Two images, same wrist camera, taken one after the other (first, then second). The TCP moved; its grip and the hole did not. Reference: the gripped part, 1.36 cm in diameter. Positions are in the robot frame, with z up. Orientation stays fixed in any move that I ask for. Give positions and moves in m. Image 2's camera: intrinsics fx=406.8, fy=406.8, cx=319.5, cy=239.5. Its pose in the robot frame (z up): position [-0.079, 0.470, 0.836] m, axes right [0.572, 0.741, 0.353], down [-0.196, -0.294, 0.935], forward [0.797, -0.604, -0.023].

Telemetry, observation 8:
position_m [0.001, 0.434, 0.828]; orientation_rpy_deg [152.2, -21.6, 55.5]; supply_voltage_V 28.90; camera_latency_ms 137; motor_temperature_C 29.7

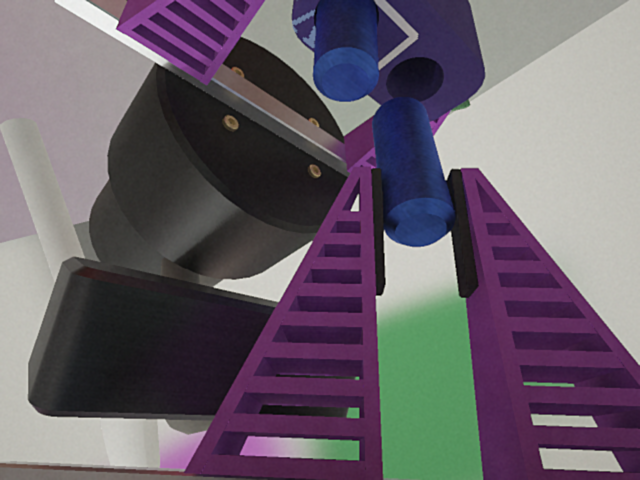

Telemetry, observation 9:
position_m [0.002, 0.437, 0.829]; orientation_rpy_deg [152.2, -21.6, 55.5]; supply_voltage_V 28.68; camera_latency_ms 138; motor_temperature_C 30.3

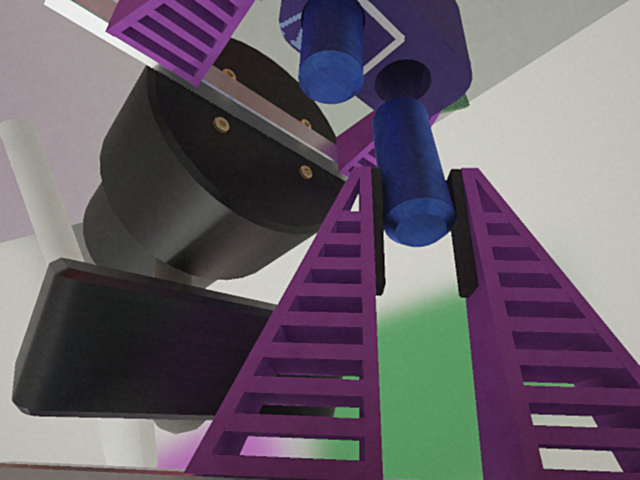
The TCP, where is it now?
[0.002, 0.437, 0.829]
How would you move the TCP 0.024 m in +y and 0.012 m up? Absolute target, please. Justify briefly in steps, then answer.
Now at [0.002, 0.437, 0.829]
Move by [0.000, 0.024, 0.012]
x: 0.002 + 0.000 = 0.002
y: 0.437 + 0.024 = 0.461
z: 0.829 + 0.012 = 0.841
So: [0.002, 0.461, 0.841]
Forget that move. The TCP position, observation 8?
[0.001, 0.434, 0.828]
